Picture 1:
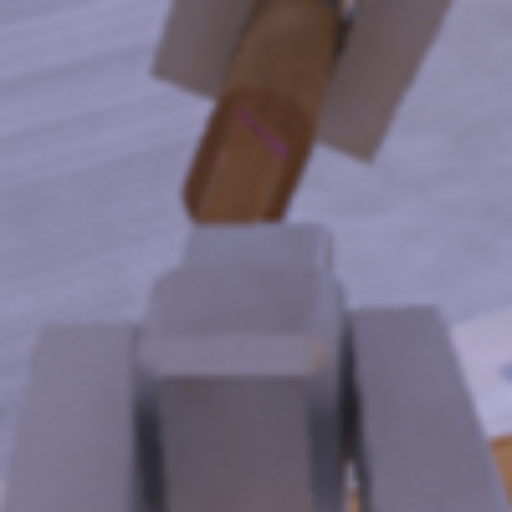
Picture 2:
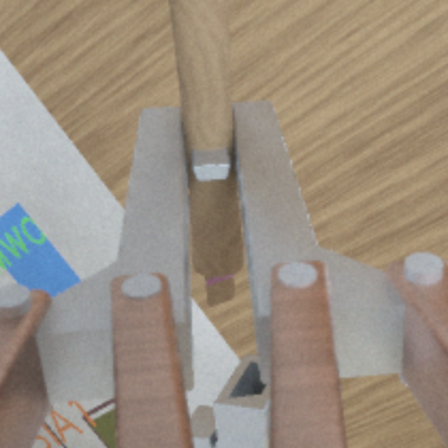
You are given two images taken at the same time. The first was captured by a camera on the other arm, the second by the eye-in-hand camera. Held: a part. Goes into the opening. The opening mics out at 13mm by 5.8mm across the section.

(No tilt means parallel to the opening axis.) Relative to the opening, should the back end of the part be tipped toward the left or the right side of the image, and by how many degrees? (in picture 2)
Toward the left side, 2 degrees
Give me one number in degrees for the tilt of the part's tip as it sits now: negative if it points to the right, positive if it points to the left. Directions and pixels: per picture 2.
+2°
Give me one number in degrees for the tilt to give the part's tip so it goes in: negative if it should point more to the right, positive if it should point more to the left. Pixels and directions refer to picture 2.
-2°
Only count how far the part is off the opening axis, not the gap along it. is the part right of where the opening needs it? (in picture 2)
no
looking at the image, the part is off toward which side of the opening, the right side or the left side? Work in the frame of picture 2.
the left side
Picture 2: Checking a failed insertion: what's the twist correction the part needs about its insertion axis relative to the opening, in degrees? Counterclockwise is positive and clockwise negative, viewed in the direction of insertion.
-23°
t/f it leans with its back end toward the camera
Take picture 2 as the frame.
true
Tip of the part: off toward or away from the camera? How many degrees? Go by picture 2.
Away, 8°
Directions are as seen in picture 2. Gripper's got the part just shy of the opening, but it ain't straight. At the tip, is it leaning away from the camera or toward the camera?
Away
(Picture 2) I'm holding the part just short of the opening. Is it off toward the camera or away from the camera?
It's off away from the camera.
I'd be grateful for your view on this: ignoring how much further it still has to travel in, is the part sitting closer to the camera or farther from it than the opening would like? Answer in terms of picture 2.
farther
